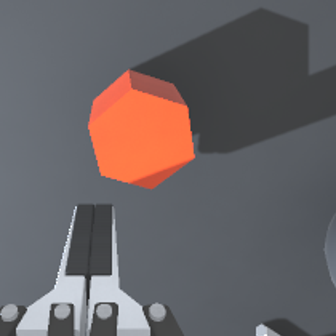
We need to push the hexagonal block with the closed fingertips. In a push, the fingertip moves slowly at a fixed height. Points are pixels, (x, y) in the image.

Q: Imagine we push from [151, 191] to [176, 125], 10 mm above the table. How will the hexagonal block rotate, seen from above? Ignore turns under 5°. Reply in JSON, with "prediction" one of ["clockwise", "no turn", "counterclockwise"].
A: {"prediction": "counterclockwise"}

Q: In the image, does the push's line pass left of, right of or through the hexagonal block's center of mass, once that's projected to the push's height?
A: Right of it

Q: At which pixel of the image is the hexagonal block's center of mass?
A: [139, 126]

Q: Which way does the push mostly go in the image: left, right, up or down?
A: up
